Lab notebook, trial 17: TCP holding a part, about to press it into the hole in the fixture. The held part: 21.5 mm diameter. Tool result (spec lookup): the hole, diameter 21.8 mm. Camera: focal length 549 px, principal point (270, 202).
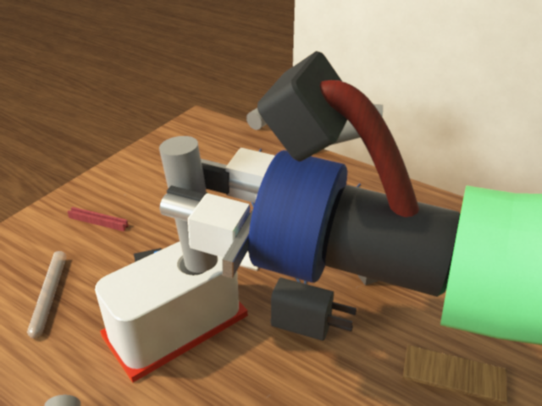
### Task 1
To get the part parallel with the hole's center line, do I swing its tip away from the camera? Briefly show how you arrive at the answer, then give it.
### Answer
Tip at (201, 261)
50 mm back along its center line: (189, 198)
If it were straight, that would be at (195, 199)
The difference has a component of 2.5 px away from the camera
At about 1.01 px/mm, that's 2.5 / 1.01 = 2.5 mm
Its top leans asin(2.5 / 50) = 3° that way, so its tip points toward the camera
So: yes

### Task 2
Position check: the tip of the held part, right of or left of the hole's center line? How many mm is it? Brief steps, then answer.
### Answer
Tip at (201, 261), hole at (195, 262)
Gap along the axis ≈ 18.1 mm
Pushed straight in, it lands at (203, 281)
Its miss has a component of 6.6 px right
Scale that way ≈ 1.49 px/mm
Offset = 6.6 / 1.49 = 4.4 mm
So: 4.4 mm right

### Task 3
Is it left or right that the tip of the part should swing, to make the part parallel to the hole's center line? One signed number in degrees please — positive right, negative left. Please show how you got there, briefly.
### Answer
Tip at (201, 261)
50 mm back along its center line: (189, 198)
If it were straight, that would be at (195, 199)
The difference has a component of 6.2 px left
At about 1.7 px/mm, that's 6.2 / 1.7 = 3.6 mm
Its top leans asin(3.6 / 50) = 4° that way, so its tip points right
So: -4

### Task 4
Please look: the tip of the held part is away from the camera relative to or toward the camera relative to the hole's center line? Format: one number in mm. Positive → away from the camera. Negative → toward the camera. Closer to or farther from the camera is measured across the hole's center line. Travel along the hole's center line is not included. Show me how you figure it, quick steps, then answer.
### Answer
Tip at (201, 261), hole at (195, 262)
Gap along the axis ≈ 18.1 mm
Pushed straight in, it lands at (203, 281)
Its miss has a component of 19.1 px toward the camera
Scale that way ≈ 1.03 px/mm
Offset = 19.1 / 1.03 = 18.5 mm
So: -18.5

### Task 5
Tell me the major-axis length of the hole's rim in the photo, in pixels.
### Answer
32

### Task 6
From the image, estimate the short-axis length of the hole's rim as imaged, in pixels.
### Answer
21

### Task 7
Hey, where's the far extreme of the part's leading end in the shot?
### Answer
(200, 250)

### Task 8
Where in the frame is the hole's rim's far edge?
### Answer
(193, 252)

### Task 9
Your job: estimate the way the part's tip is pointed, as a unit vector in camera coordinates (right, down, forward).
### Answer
[0.08, 0.81, 0.58]

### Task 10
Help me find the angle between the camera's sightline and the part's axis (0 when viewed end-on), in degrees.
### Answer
50

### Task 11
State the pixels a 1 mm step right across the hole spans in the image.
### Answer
1.5

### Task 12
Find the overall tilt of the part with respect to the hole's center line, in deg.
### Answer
5
